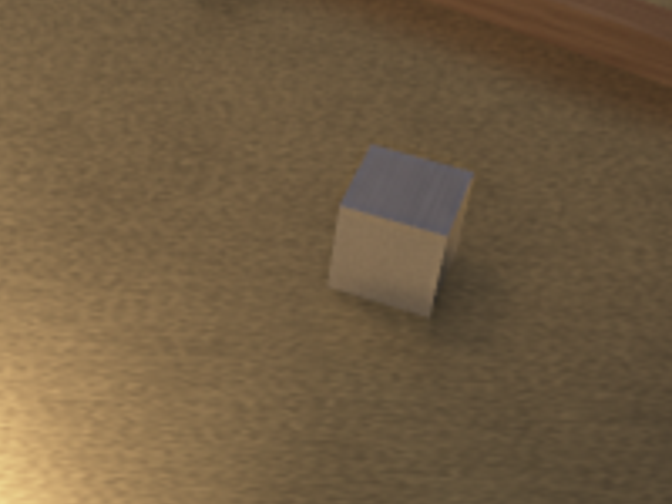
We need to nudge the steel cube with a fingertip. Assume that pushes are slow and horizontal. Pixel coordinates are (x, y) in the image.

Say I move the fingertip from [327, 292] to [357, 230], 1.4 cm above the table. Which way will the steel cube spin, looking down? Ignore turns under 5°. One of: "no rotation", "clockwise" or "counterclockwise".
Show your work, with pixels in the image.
In the image, it goes mostly up.
The center of mass is at [400, 230].
The push's line passes left of the center of mass.
Pushing up, left of the center of mass, turns it clockwise.
Answer: clockwise
